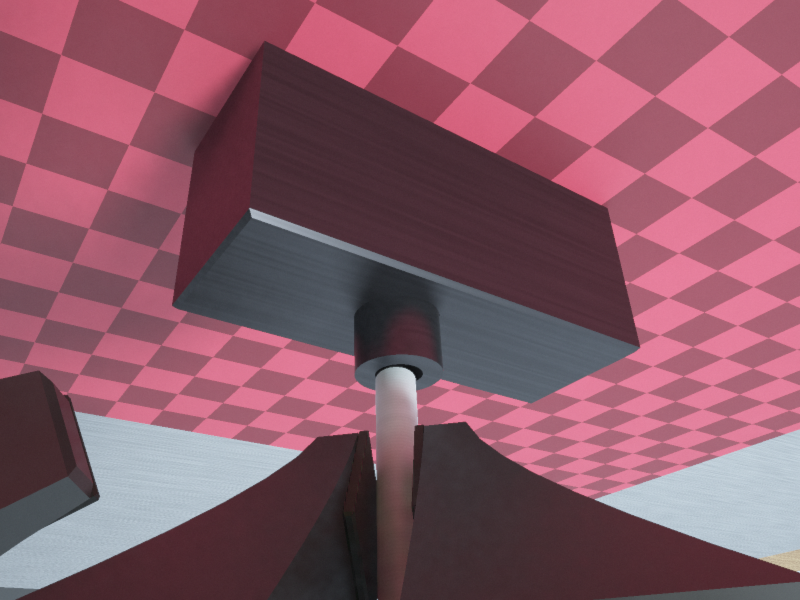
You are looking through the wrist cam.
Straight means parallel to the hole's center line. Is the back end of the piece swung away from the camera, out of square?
No

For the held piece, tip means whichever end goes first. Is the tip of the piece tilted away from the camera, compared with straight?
Yes

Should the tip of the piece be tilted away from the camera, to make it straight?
No

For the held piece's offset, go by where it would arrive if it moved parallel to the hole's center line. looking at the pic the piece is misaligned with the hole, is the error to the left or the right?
to the left

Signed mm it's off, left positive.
0.6 mm

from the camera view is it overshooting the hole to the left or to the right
to the left
